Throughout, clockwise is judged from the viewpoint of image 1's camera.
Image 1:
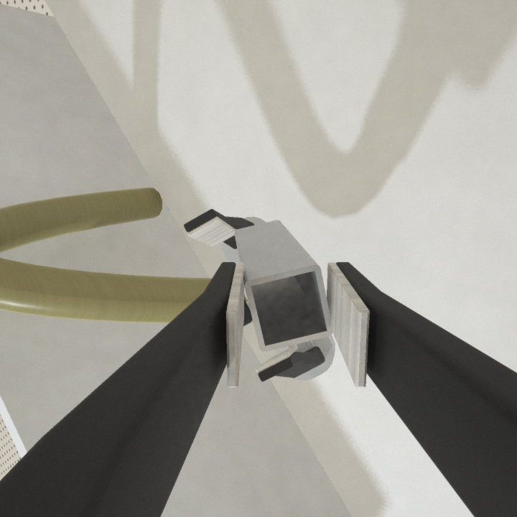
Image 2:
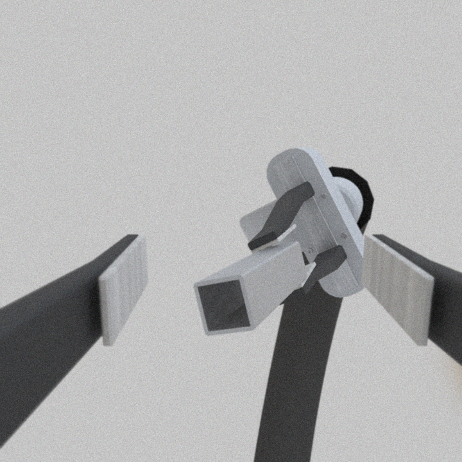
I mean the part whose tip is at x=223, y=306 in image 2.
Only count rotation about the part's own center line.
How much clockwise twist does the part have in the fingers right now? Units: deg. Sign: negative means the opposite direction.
-13
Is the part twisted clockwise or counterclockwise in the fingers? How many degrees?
counterclockwise, 13°
